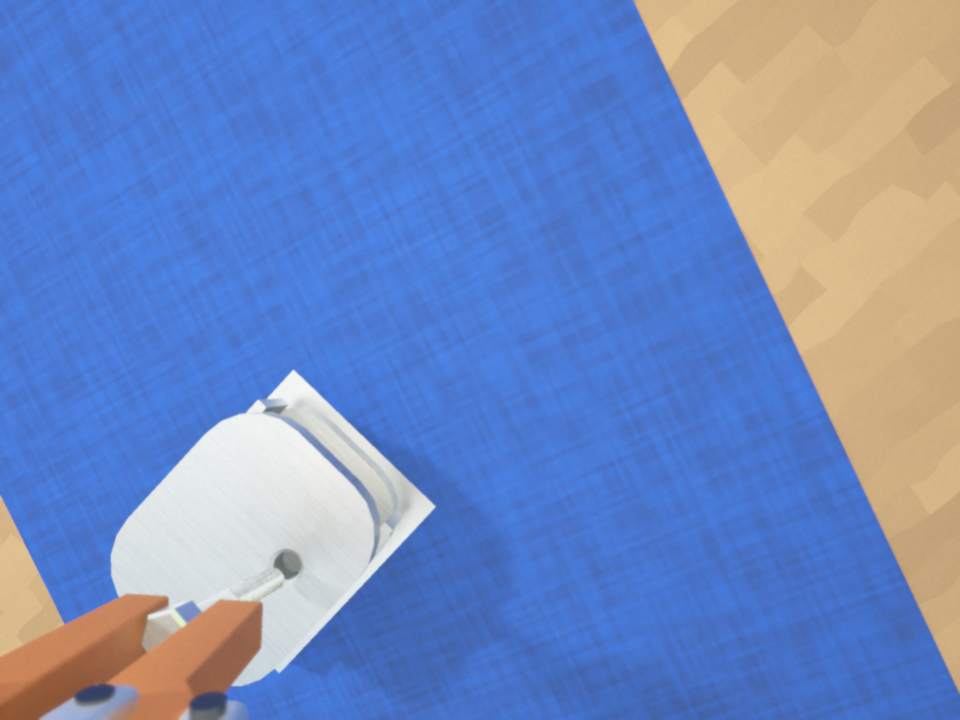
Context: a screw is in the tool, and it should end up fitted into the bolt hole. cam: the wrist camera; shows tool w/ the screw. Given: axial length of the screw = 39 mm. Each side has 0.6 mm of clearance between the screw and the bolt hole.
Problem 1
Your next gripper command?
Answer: Tilt the screw's tail end 6° right and 3° toward the bottom of the picture, pivoting on its tip. Move the screw 1 mm right and 1 mm toward the top of the picture. Then slide it straight in.
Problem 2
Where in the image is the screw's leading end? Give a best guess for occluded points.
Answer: x=273, y=579
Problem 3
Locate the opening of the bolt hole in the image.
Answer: x=285, y=566
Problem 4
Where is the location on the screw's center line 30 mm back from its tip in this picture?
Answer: x=195, y=622
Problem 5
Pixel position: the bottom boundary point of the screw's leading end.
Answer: x=273, y=592
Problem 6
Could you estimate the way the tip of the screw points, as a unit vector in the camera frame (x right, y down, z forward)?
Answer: [0.17, 0.07, 0.98]
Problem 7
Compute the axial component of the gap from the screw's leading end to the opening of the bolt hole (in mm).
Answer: 5 mm
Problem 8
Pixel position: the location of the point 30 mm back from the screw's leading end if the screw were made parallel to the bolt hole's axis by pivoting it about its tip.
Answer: x=210, y=631
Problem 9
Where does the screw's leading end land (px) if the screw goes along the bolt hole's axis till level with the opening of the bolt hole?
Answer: x=282, y=572
